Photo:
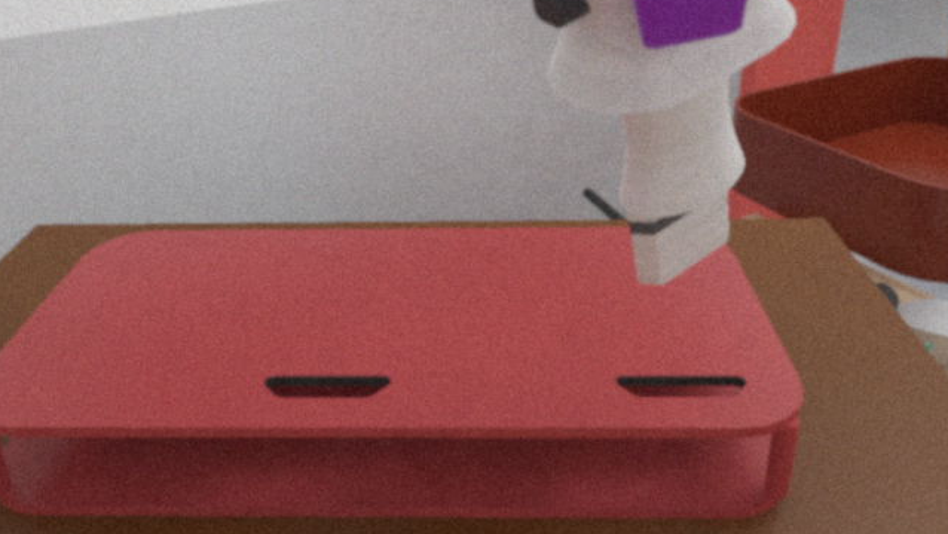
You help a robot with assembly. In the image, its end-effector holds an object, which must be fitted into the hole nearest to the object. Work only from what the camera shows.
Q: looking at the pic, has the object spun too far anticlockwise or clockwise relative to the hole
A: anticlockwise
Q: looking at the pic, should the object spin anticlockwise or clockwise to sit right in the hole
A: clockwise
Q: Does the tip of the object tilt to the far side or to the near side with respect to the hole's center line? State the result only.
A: far side
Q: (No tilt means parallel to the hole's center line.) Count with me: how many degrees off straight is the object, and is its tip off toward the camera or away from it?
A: 16.2 degrees, away from the camera.
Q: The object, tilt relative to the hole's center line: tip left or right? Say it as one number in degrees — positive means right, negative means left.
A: 7.3
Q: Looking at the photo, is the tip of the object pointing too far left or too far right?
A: It's pointing too far right.
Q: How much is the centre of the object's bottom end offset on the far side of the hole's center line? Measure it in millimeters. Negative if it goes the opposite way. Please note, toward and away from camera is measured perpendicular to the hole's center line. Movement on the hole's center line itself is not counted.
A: 4
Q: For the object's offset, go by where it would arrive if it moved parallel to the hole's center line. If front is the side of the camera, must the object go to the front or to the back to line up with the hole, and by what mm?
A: To the front, 4 mm.
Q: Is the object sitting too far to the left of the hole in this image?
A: Yes
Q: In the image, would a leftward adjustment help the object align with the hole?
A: No
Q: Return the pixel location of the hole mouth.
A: [682, 386]
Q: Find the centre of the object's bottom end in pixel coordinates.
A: [689, 258]
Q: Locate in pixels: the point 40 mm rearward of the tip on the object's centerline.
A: [674, 95]
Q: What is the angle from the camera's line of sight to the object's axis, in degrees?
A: 45.4°
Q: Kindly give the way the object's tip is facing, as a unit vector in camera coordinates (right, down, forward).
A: [0.22, 0.77, 0.60]
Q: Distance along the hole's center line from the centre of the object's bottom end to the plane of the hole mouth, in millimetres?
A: 29 mm
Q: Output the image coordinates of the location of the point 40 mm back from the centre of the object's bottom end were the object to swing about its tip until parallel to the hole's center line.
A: [707, 68]
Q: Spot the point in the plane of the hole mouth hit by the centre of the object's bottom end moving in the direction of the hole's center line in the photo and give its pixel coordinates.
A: [677, 375]
